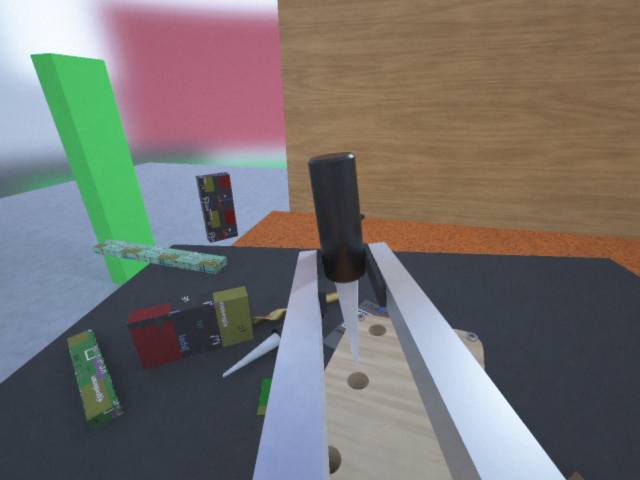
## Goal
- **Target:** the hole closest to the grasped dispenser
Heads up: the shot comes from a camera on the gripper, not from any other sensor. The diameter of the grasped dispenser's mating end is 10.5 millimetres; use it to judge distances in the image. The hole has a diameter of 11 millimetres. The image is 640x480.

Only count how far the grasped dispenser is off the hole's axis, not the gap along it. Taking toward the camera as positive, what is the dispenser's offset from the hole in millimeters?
1.0 mm
